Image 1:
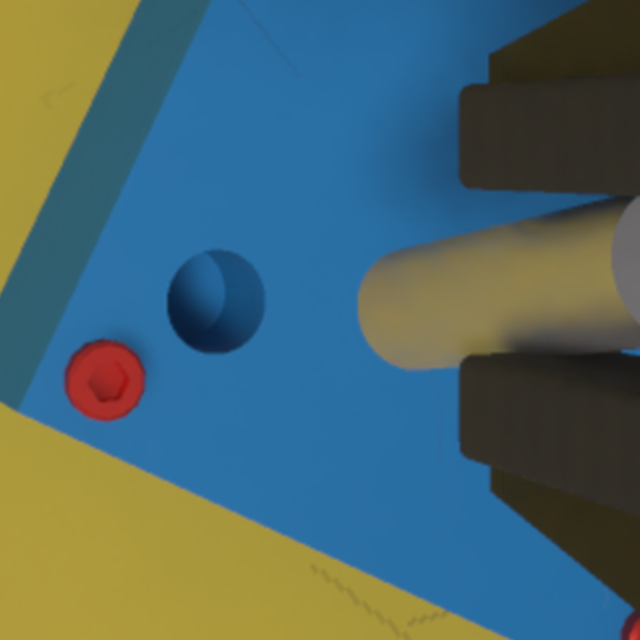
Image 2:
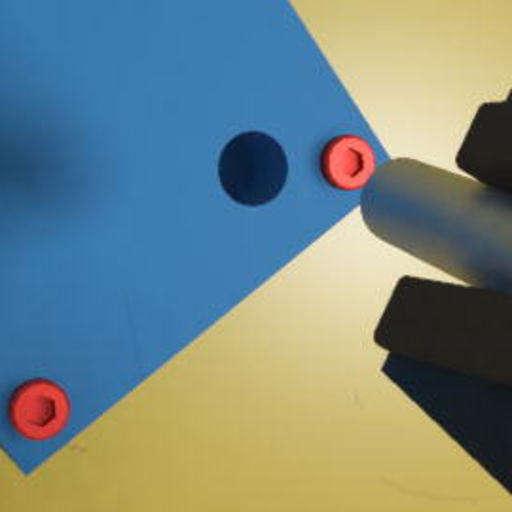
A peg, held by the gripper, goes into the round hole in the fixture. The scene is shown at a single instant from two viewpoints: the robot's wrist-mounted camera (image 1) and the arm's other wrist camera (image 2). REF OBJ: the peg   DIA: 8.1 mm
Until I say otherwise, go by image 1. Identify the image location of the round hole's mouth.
[216, 302]
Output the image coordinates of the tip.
[413, 308]
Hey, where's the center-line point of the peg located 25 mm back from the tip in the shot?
[612, 275]
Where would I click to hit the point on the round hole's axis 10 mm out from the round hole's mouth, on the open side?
[257, 311]
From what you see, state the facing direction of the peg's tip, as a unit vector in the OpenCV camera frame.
[-0.30, 0.17, 0.94]
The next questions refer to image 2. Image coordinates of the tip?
[400, 200]
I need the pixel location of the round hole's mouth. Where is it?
[253, 168]
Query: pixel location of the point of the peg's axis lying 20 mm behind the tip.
[505, 245]
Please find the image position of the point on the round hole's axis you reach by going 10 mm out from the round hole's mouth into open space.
[286, 169]
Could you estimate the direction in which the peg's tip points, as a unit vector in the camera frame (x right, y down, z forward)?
[-0.27, -0.12, 0.96]
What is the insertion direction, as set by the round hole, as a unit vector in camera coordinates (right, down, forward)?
[-0.34, 0.01, 0.94]
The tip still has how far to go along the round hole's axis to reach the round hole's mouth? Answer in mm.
39.6 mm
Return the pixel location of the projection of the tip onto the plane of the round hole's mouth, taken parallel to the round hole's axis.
[244, 188]
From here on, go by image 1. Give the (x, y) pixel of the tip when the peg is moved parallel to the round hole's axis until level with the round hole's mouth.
[215, 271]
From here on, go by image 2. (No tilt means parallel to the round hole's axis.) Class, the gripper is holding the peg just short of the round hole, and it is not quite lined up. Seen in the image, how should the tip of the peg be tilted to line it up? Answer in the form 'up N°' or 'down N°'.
down 8.0°
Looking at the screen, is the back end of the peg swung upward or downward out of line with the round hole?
downward
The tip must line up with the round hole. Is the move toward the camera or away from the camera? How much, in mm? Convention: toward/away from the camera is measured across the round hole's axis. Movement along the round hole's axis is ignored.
away, 1.0 mm
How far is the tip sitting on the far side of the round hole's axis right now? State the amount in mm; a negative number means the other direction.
-1.0
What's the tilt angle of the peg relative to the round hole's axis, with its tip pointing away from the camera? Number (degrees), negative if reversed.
3.6
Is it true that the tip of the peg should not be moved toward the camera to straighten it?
No
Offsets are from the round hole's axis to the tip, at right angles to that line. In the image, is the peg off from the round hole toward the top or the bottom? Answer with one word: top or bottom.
bottom
